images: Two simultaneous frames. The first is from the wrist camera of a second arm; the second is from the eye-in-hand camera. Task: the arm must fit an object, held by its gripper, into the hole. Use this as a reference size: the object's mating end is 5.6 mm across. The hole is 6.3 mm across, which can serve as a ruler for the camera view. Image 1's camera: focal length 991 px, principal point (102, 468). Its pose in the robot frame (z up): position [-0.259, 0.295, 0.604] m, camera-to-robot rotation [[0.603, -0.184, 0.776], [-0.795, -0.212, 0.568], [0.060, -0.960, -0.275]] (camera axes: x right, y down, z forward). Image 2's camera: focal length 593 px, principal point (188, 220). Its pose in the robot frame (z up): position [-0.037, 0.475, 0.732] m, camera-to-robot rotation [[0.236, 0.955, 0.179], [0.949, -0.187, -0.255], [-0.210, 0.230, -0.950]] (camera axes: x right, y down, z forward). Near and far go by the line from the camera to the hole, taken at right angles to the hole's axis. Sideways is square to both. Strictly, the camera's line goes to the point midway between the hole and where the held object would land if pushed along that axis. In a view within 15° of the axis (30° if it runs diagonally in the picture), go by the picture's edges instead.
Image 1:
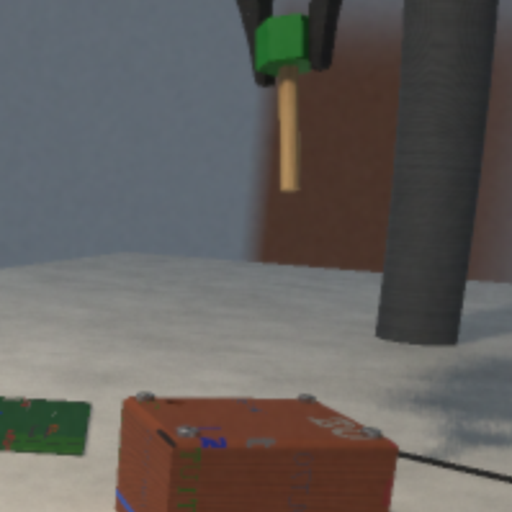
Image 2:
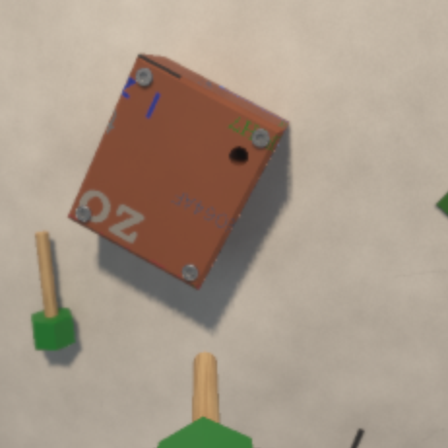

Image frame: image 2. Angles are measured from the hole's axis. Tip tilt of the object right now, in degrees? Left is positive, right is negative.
+10.5°

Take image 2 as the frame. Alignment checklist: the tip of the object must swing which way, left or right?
right

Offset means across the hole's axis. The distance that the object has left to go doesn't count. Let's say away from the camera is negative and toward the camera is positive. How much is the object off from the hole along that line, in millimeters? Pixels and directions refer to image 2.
-35.9 mm

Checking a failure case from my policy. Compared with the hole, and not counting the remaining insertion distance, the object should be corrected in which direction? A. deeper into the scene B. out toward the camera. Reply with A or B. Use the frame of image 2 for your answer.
B
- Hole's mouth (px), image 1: (176, 402)
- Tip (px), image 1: (290, 190)
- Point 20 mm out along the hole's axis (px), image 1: (181, 333)
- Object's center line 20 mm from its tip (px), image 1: (289, 121)
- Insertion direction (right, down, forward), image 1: [-0.06, 0.96, 0.27]
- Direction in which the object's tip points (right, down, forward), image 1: [0.03, 0.99, 0.11]
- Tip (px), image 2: (205, 362)
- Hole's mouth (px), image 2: (238, 156)
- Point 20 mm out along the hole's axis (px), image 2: (229, 165)
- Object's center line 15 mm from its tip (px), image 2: (205, 398)
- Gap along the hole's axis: 61.3 mm
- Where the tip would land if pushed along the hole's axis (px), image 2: (238, 278)
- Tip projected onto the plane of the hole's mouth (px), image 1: (268, 390)

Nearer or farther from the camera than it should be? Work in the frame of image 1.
farther
